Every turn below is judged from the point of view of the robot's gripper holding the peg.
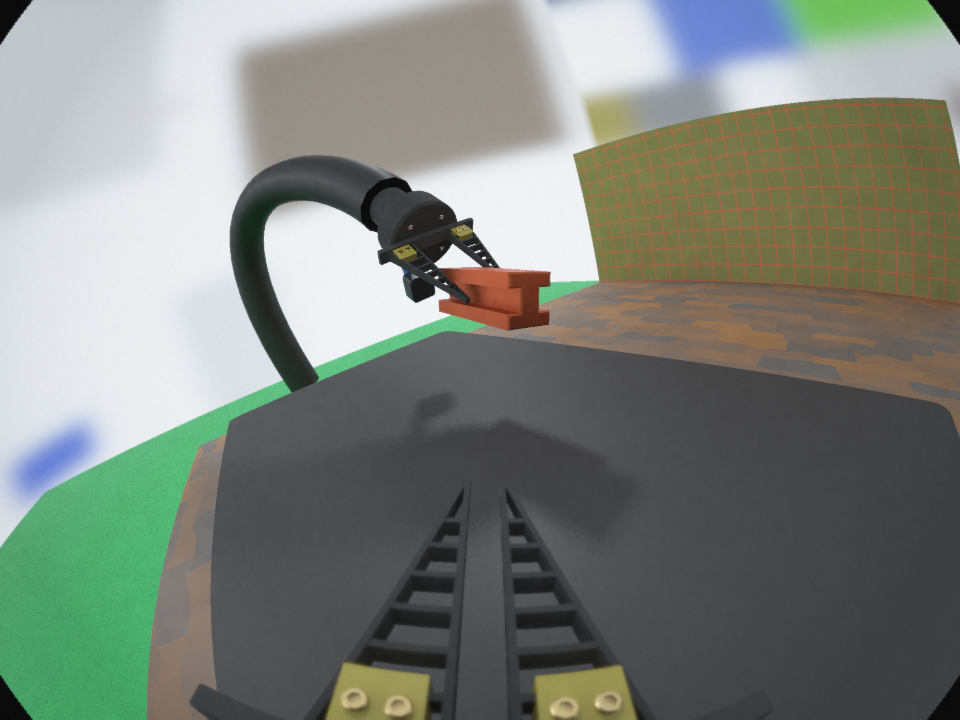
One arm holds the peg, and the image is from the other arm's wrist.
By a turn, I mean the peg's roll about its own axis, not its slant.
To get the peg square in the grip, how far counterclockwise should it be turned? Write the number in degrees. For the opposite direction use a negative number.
-18

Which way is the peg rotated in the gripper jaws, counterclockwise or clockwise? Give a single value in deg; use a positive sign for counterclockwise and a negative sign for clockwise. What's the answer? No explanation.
18
